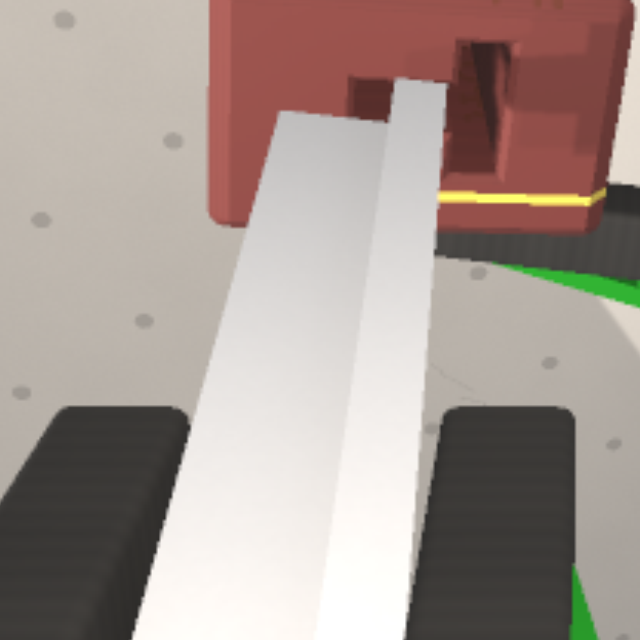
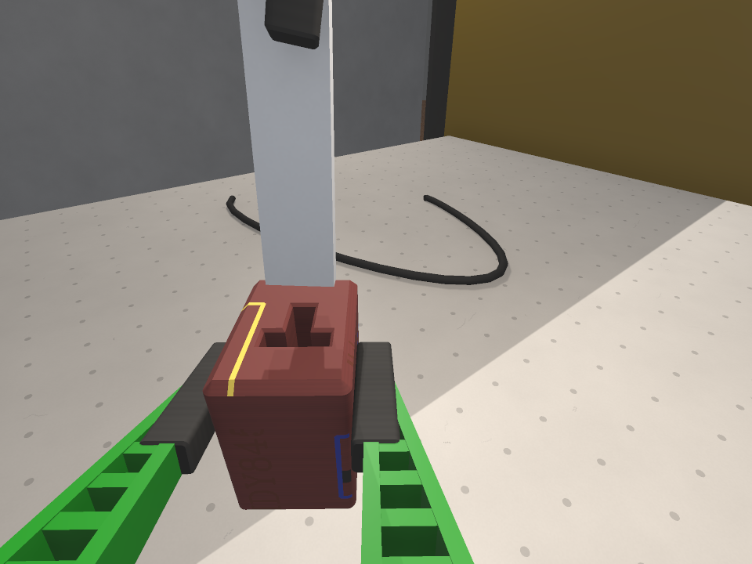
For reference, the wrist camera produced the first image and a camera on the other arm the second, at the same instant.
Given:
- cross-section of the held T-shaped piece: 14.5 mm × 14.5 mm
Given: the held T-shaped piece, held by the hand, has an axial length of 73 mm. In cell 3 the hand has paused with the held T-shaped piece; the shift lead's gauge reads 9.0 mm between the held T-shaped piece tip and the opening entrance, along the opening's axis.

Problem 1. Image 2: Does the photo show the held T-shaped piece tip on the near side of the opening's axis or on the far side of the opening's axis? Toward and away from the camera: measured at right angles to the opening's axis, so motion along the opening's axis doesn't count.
far side
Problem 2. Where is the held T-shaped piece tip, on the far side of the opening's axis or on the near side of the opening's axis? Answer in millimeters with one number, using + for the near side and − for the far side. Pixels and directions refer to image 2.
-6.8
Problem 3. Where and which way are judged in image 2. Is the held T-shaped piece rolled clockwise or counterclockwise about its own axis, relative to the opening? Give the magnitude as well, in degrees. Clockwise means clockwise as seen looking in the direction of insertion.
clockwise, 1°
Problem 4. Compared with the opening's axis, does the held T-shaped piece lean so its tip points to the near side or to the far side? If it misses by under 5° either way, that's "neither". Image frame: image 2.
near side
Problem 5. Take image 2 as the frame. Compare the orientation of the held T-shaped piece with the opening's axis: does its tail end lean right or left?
right
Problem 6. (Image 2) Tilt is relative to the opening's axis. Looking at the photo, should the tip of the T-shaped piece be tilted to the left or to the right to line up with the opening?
To the right.
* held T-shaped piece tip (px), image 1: (359, 144)
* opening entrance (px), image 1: (430, 111)
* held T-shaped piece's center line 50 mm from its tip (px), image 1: (291, 531)
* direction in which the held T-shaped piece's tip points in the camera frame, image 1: [-0.06, -0.51, 0.86]
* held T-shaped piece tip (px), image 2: (305, 272)
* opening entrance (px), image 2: (299, 323)
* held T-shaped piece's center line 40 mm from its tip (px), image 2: (295, 74)
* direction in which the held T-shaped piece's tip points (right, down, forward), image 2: [-0.03, 0.91, 0.41]
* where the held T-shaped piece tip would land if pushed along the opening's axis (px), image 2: (309, 304)
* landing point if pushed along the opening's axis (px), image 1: (355, 97)
